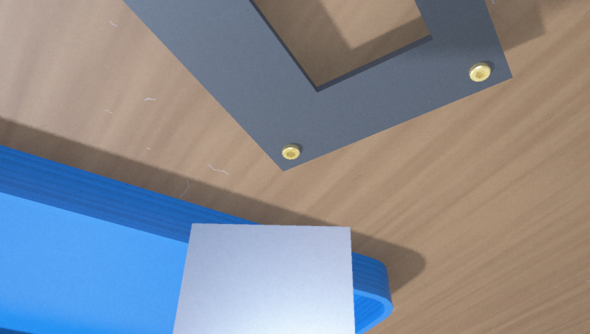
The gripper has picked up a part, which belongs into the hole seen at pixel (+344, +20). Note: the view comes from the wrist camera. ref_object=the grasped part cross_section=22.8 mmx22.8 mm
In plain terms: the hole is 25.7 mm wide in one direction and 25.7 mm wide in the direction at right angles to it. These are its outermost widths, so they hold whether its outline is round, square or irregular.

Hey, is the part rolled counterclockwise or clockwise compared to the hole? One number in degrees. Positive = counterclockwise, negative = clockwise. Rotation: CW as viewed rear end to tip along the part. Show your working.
Across its tip, its midline runs from x=202, y=262 to x=344, y=265
Matched to the hole, that would run from x=216, y=279 to x=336, y=246
So it's rolled about 31° clockwise
So: -31
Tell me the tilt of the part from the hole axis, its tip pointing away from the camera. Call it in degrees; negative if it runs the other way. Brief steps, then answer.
Tip at x=273, y=264
10 mm back along its center line: x=269, y=323
If it were straight, that would be at x=273, y=322
The difference has a component of 1.1 px away from the camera
At about 3.07 px/mm, that's 1.1 / 3.07 = 0.4 mm
Its rear end leans asin(0.4 / 10) = 2° that way, so its tip points towards the camera
So: -2
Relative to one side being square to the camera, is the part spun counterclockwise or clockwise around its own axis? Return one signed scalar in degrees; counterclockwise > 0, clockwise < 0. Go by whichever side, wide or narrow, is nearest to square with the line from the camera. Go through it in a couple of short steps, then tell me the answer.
Across its tip, its midline runs from x=202, y=262 to x=344, y=265
Square to the camera, that would run from x=202, y=260 to x=344, y=268
So it's rolled about 3° counterclockwise
So: 3
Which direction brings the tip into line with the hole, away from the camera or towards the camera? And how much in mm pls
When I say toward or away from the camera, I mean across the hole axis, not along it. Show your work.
Tip at x=273, y=264, hole at x=344, y=20
Gap along the axis ≈ 41.6 mm
Pushed straight in, it lands at x=274, y=93
Its miss has a component of 68.7 px away from the camera
Scale that way ≈ 4.07 px/mm
Offset = 68.7 / 4.07 = 16.9 mm
So: 16.9 mm towards
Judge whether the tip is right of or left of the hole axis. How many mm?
14.6 mm left
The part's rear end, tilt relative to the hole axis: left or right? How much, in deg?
3 degrees left
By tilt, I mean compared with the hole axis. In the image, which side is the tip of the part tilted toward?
Right
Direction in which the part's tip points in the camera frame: [0.03, -0.77, 0.63]
